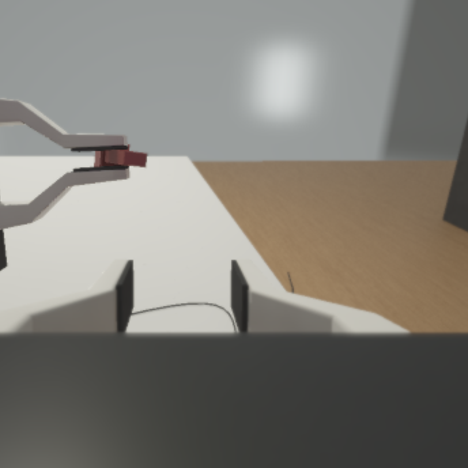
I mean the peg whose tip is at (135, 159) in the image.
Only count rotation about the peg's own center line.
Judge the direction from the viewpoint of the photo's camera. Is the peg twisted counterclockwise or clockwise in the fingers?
Clockwise
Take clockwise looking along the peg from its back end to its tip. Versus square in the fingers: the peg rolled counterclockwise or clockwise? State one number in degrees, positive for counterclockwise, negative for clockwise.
+10.1
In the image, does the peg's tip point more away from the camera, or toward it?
Toward
